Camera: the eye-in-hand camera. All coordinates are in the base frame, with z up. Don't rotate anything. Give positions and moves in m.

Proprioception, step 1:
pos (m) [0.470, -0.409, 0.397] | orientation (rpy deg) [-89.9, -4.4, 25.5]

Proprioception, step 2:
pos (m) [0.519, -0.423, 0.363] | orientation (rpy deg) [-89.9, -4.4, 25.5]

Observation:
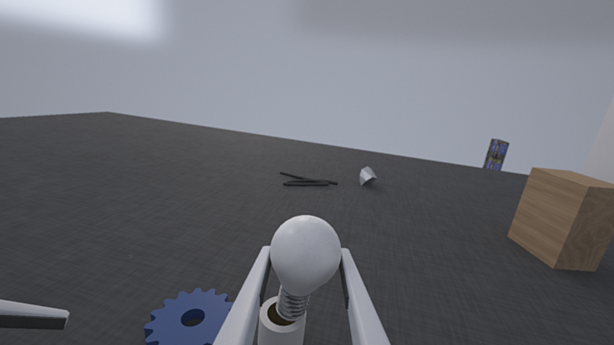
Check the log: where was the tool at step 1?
[0.470, -0.409, 0.397]
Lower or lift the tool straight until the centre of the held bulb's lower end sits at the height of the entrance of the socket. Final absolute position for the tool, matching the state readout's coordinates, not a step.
[0.519, -0.423, 0.362]
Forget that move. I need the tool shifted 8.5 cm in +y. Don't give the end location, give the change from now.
[0.000, 0.085, 0.000]
